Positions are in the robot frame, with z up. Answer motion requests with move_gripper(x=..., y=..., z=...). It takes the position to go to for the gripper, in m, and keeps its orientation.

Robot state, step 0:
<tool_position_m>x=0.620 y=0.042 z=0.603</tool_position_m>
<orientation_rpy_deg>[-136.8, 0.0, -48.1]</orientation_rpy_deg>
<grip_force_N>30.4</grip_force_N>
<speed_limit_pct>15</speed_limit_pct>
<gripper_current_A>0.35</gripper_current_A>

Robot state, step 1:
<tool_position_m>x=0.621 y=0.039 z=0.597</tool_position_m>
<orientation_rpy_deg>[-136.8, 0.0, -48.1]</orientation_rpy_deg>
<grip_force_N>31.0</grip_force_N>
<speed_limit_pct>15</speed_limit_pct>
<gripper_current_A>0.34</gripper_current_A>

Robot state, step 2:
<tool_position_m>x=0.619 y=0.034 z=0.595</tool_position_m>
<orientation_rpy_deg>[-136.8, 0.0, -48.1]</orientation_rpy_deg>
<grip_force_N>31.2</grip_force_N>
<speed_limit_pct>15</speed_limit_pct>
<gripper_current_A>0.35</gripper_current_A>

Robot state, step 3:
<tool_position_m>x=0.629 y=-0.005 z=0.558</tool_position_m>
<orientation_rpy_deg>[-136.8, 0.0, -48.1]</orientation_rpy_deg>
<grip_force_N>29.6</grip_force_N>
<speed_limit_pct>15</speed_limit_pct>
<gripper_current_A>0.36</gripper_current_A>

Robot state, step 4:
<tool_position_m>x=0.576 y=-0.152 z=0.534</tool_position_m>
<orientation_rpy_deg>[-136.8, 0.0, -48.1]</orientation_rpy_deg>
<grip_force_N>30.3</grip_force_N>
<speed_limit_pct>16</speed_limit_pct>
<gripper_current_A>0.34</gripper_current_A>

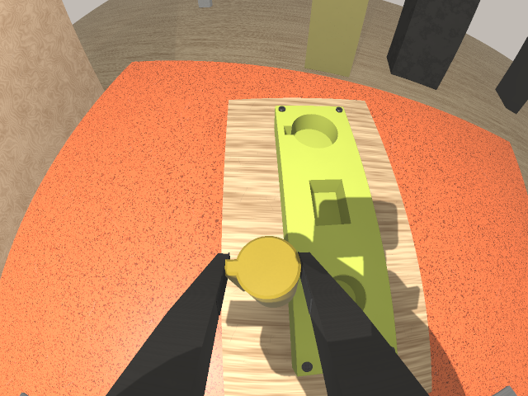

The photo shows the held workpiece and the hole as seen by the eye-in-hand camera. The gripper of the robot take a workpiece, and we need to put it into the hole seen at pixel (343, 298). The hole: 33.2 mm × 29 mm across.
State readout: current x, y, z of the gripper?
x=0.576 y=-0.152 z=0.534
